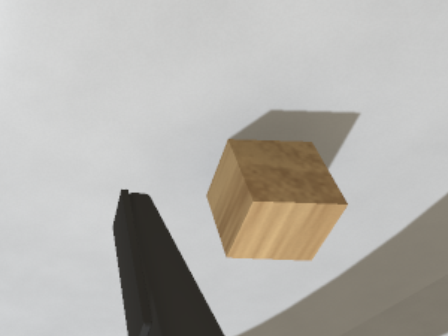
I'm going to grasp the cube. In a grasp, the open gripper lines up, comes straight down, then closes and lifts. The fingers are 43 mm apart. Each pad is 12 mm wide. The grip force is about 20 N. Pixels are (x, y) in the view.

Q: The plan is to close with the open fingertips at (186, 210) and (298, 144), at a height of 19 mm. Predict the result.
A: It slips out as the fingers close.
